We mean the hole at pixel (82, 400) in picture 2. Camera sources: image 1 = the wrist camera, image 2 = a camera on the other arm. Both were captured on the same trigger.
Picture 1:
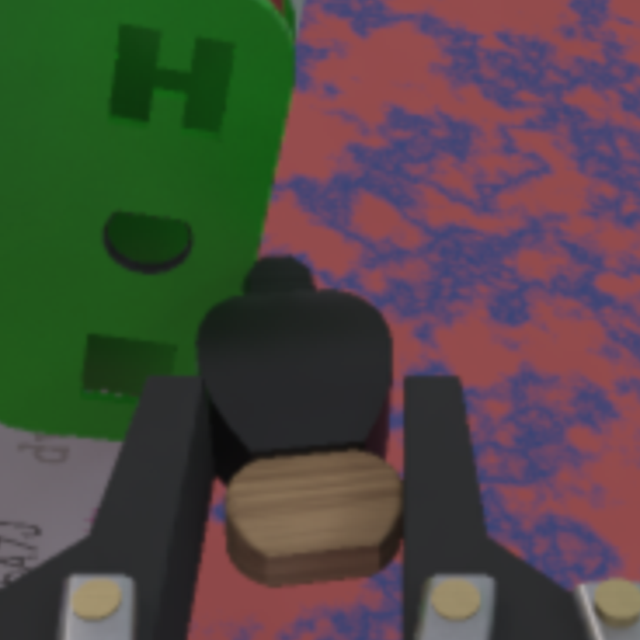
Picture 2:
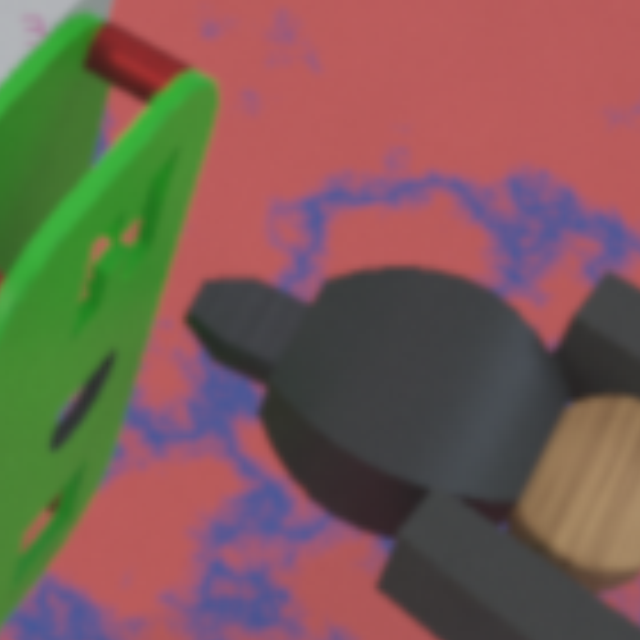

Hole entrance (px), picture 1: (147, 239)
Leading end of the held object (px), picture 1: (275, 263)
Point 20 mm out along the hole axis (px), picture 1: (134, 332)
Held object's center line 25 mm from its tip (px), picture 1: (294, 387)
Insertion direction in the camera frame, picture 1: [-0.08, -0.59, 0.80]
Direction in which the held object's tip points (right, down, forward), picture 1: [-0.18, -0.61, 0.78]
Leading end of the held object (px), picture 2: (193, 300)
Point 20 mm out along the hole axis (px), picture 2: (249, 501)
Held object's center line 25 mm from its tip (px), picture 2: (409, 404)
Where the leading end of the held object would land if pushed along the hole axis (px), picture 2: (172, 287)
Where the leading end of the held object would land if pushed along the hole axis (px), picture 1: (275, 252)
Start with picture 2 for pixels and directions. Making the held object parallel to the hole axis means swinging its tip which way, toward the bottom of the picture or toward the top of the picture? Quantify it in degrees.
Up, 5°
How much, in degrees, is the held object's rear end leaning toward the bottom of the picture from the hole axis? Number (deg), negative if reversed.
-5
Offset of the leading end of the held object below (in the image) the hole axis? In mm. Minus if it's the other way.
-14.8
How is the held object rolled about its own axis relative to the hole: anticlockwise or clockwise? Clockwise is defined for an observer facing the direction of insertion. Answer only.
Anticlockwise
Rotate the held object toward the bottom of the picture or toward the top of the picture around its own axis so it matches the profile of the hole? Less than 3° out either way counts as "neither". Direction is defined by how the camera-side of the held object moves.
Up
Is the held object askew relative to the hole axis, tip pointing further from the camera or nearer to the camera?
Nearer
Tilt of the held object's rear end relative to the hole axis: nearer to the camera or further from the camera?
Further
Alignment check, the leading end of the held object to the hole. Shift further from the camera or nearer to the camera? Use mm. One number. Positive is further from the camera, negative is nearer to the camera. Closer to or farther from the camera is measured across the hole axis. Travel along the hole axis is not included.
-9.9
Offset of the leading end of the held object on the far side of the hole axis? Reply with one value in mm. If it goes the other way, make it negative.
9.9
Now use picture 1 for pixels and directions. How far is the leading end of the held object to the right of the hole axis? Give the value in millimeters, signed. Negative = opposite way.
17.8
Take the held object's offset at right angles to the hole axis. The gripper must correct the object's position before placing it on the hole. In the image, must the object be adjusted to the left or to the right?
To the left
